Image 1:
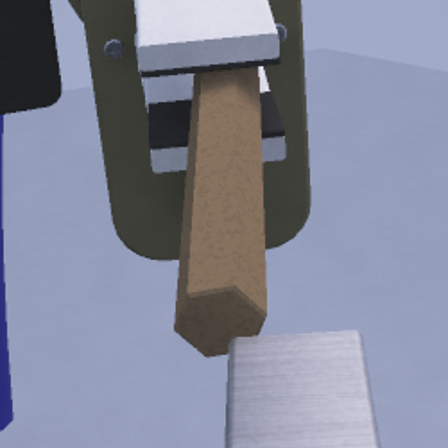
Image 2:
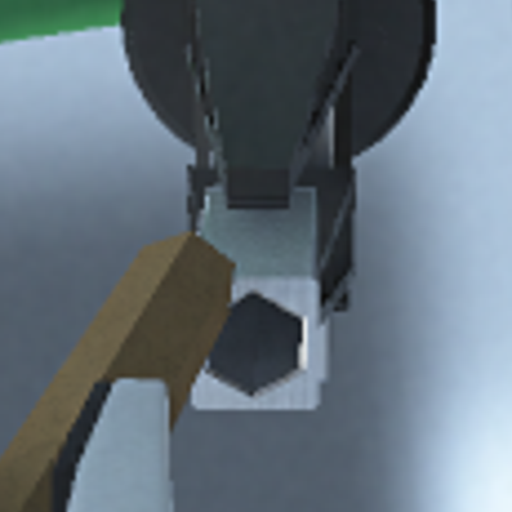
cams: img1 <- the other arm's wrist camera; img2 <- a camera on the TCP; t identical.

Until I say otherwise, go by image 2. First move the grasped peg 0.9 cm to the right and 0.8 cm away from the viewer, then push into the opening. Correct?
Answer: Not yet. Tilt the grasped peg's tail end 8° to the right, pivoting on its leading end. Turn it 8° anticlockwise, as seen from its tail end. Then make that move, and push it straight in.
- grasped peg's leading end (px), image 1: [220, 324]
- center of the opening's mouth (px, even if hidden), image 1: [298, 384]
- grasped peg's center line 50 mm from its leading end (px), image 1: [224, 138]
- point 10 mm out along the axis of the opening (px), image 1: [295, 343]
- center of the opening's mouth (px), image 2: [254, 344]
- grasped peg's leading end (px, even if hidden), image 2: [186, 279]
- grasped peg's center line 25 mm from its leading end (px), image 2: [136, 366]
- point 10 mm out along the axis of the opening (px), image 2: [251, 379]
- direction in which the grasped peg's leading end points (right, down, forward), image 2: [0.09, -0.33, 0.94]
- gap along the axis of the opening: 0.3 cm
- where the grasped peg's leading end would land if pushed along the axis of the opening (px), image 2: [188, 268]
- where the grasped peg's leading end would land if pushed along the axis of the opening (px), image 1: [219, 338]
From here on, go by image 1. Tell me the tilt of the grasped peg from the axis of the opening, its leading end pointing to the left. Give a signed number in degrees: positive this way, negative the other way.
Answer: -1
